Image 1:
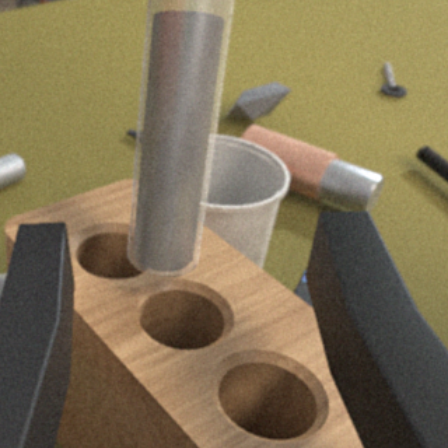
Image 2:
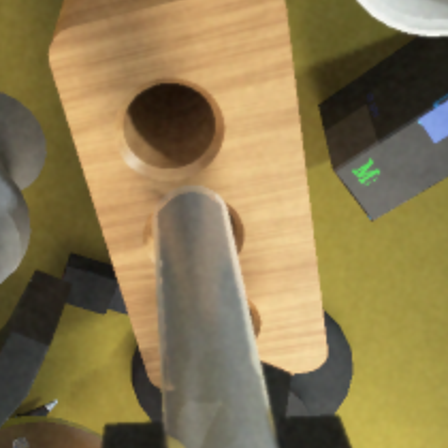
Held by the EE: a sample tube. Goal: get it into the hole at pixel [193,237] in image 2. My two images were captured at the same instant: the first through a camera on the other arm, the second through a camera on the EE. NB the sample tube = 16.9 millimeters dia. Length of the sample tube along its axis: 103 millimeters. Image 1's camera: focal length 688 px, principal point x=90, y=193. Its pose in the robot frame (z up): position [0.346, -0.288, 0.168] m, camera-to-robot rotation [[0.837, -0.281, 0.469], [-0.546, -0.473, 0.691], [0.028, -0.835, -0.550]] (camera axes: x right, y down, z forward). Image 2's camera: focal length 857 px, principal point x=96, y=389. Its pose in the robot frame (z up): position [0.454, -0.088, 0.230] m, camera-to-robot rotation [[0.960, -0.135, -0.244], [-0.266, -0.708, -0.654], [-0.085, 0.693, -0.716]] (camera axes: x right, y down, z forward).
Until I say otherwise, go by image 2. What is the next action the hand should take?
Tilt the sample tube's back end 4° to the left and 6° further from the camera, pivoting on its tip. Shift the sample tube 10.4 mm further from the camera. Then slide it straight in.
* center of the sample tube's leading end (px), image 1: x=162, y=259
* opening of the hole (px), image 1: x=182, y=312
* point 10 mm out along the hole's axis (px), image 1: x=186, y=279
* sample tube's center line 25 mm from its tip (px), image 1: x=172, y=163
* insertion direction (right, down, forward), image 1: [-0.03, 0.83, 0.55]
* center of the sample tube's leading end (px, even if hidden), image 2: x=190, y=218
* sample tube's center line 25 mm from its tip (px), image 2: x=197, y=275
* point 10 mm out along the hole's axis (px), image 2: x=193, y=262
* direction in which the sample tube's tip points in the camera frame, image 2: [0.03, -0.61, 0.79]
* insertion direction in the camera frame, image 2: [0.08, -0.69, 0.72]
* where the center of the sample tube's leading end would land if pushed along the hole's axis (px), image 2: x=190, y=199
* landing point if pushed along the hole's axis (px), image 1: x=159, y=285
